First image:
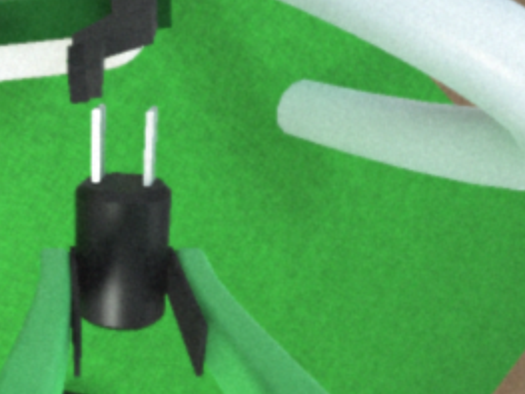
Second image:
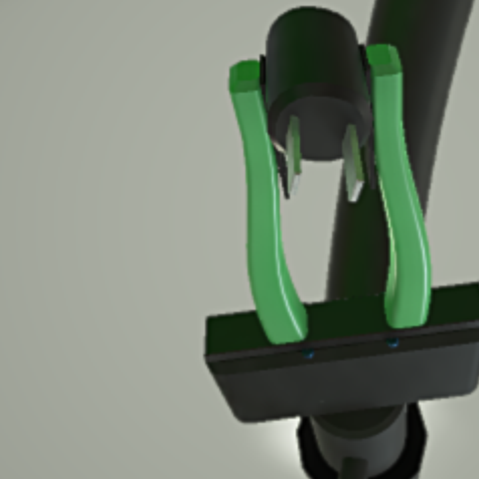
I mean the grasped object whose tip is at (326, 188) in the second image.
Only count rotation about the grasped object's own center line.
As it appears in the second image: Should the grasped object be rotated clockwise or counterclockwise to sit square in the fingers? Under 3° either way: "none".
counterclockwise
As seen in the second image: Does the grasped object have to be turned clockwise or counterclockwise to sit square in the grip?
counterclockwise
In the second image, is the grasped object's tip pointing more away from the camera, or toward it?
toward
